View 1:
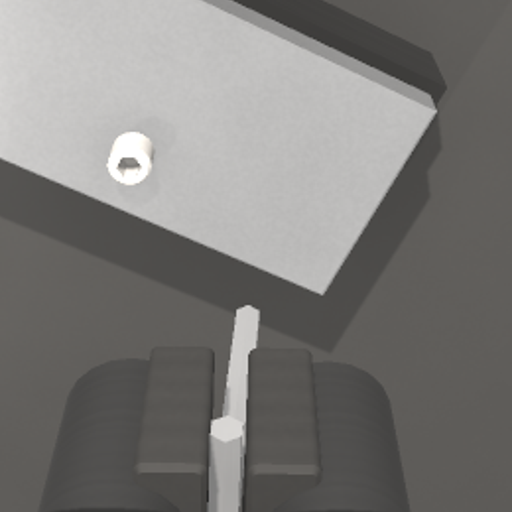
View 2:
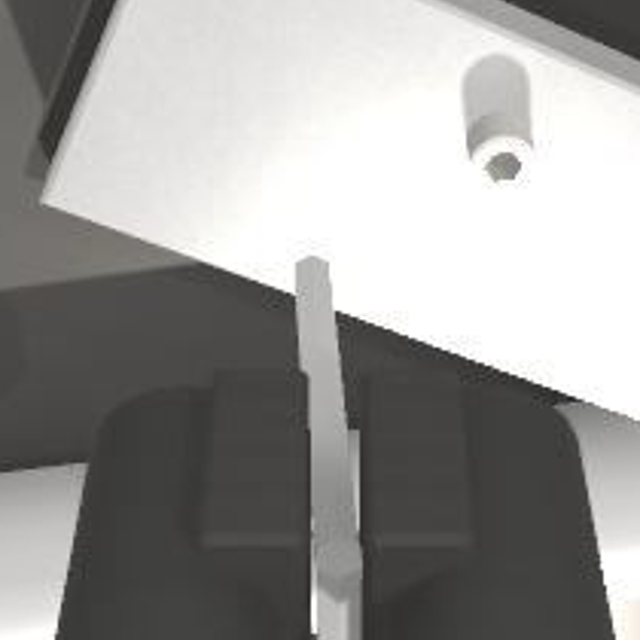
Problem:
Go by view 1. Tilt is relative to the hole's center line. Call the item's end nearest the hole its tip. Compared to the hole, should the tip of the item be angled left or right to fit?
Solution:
Left.

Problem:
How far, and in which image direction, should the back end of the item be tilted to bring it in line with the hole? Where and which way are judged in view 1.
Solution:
4° to the right

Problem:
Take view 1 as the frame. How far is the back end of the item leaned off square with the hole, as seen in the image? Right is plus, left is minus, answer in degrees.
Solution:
-4°

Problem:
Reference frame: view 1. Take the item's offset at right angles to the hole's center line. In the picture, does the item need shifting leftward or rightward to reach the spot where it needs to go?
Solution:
It needs shifting leftward.

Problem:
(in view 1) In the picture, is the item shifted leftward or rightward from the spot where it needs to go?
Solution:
It's shifted rightward.

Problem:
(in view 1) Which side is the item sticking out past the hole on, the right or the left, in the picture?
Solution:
right

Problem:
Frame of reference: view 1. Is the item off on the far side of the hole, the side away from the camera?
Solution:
Yes

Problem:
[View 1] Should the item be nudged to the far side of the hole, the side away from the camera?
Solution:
No
